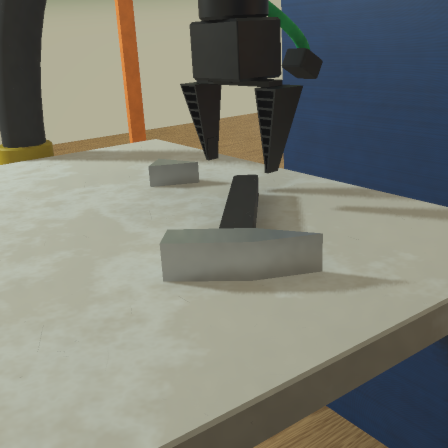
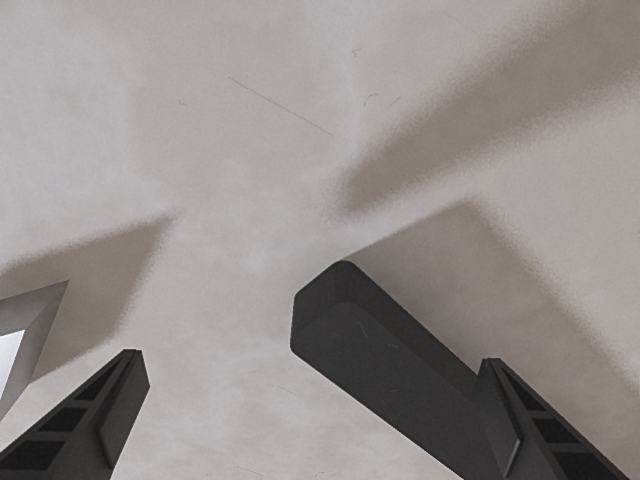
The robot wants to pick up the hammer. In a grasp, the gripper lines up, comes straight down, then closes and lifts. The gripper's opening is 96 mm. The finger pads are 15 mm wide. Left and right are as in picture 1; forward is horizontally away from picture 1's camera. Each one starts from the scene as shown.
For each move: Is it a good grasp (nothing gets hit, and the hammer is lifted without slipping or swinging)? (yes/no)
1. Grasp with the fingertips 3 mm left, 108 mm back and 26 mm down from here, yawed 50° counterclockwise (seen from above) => no
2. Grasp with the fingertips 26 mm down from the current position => no
